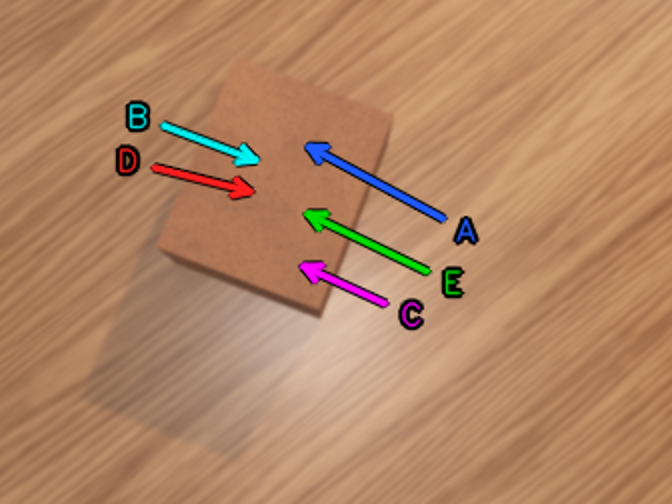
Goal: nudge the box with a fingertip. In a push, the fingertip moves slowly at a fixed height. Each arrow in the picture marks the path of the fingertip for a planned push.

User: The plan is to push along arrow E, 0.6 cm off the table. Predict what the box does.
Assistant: It slides along with almost no turn.
